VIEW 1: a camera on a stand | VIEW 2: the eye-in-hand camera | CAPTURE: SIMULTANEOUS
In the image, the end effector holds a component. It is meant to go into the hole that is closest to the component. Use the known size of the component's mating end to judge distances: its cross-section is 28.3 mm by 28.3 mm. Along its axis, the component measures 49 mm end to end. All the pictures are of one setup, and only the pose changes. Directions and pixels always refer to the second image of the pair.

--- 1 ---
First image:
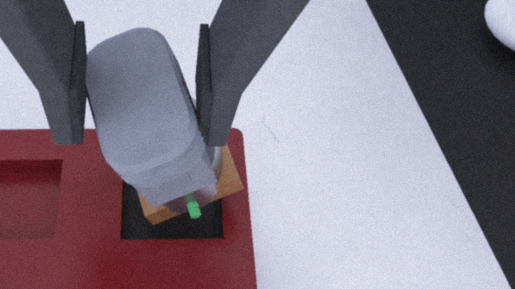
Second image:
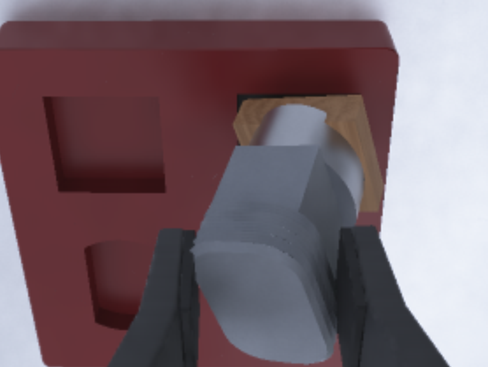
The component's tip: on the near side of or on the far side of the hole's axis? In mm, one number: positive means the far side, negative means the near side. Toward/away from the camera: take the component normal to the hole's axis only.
-5.4
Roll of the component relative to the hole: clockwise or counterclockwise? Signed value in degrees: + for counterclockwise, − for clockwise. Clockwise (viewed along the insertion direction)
+15
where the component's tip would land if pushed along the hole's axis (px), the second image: (314, 126)
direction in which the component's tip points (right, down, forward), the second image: [0.29, -0.69, 0.66]

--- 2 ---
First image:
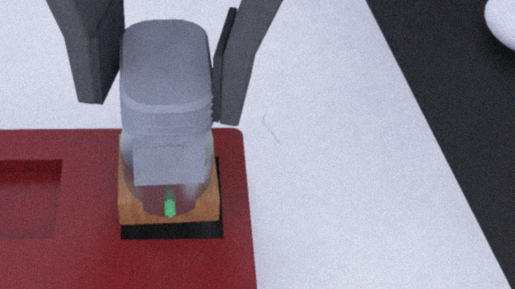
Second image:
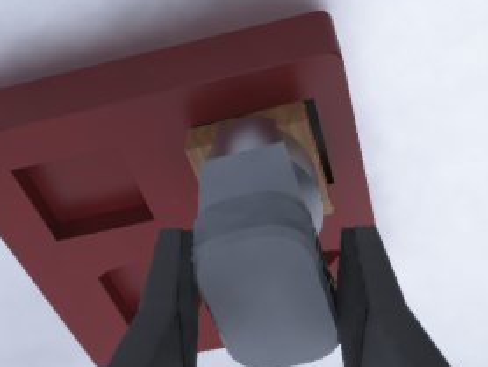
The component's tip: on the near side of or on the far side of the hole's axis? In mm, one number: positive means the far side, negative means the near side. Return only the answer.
-1.3
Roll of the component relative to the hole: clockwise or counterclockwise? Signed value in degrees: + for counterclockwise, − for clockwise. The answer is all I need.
+2
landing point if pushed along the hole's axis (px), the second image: (259, 153)
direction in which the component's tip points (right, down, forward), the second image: [-0.01, -0.58, 0.82]

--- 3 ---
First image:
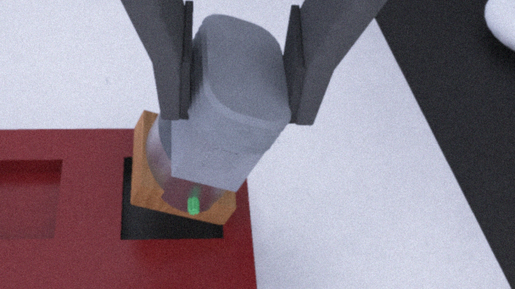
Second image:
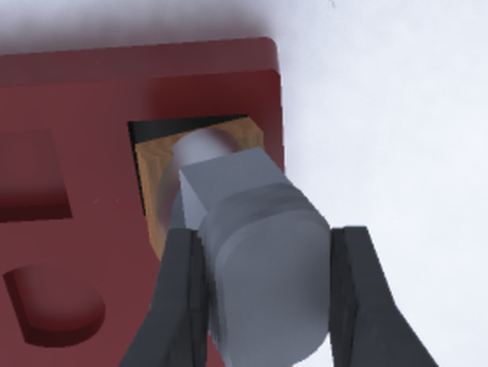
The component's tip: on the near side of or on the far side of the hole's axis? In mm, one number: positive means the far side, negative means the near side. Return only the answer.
-1.9
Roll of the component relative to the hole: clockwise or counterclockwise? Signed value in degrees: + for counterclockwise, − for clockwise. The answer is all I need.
-1
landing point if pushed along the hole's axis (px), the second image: (198, 161)
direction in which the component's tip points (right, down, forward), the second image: [-0.37, -0.46, 0.81]
